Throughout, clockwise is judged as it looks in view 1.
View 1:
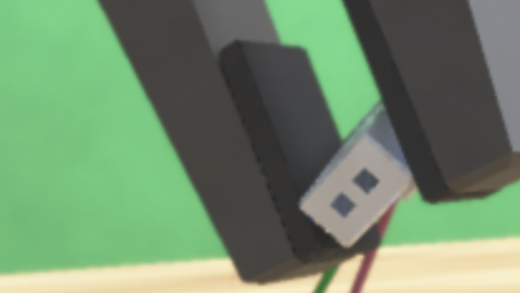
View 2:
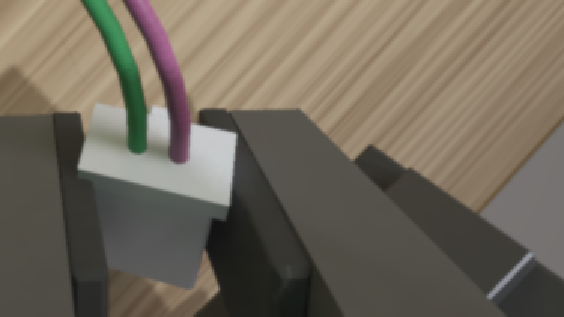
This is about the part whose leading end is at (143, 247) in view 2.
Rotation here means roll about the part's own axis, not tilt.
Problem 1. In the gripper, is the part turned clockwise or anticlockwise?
Anticlockwise
